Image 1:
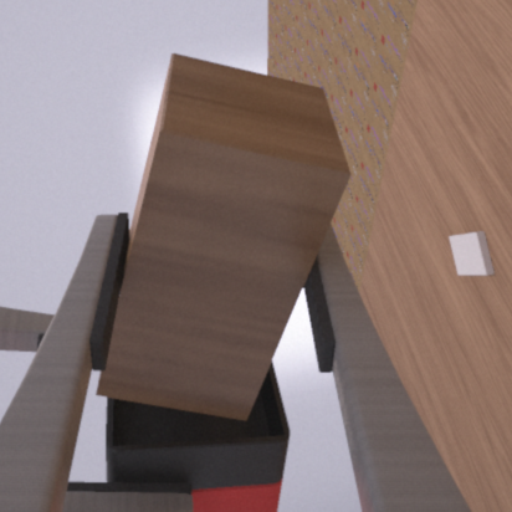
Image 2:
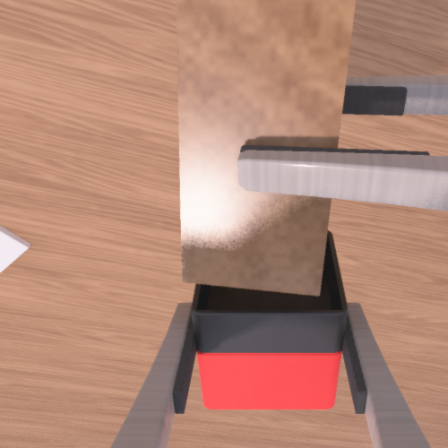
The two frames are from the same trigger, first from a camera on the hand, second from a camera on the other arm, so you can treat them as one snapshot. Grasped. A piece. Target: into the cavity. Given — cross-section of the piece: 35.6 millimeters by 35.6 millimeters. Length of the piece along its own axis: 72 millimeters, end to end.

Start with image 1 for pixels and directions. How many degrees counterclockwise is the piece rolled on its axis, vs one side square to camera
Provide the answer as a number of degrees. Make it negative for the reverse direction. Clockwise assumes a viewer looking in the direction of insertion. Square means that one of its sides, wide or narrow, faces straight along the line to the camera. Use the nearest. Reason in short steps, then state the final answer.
Across its tip, its midline runs from [108, 337] to [241, 361]
Square to the camera, that would run from [111, 328] to [240, 371]
So it's rolled about 11° counterclockwise
Answer: 11
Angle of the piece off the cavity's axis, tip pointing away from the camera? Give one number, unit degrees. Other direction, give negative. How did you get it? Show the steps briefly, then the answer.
If it were straight, the piece would be seen about 44° from end-on
It's seen about 43° from end-on
Its tail end leans 44 - 43 = 1° toward the camera, so its tip points away from the camera
Answer: 1
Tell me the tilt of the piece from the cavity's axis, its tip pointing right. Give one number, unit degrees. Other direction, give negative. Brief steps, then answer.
Tip at [175, 349]
50 mm back along its center line: [225, 192]
If it were straight, that would be at [182, 182]
The difference has a component of 43.6 px right
At about 4.59 px/mm, that's 43.6 / 4.59 = 9.5 mm
Its tail end leans asin(9.5 / 50) = 11° that way, so its tip points left
Answer: -11
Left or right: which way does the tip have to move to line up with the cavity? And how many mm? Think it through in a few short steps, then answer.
Tip at [175, 349], cavity at [192, 372]
Gap along the axis ≈ 5.1 mm
Pushed straight in, it lands at [175, 364]
Its miss has a component of 17.8 px left
Scale that way ≈ 3.9 px/mm
Offset = 17.8 / 3.9 = 4.6 mm
Answer: right, 4.6 mm
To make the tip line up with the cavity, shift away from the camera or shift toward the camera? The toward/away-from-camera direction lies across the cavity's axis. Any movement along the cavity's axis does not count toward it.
toward
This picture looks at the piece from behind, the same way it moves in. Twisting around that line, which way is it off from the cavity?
Clockwise.
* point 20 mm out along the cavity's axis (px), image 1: [196, 313]
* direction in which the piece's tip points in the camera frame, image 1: [-0.24, 0.84, 0.48]
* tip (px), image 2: [258, 260]
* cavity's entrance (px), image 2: [269, 265]
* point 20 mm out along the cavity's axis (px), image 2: [269, 208]
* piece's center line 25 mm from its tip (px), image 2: [263, 176]
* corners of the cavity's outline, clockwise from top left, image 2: [210, 230], [327, 230], [342, 309], [196, 309]
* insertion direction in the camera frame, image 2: [0.00, 0.81, 0.59]
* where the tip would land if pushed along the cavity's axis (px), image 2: [258, 274]
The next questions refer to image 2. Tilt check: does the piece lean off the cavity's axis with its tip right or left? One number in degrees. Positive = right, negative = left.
-3
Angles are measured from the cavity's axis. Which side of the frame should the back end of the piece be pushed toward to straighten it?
Left
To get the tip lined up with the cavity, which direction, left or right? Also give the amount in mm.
right, 3.2 mm
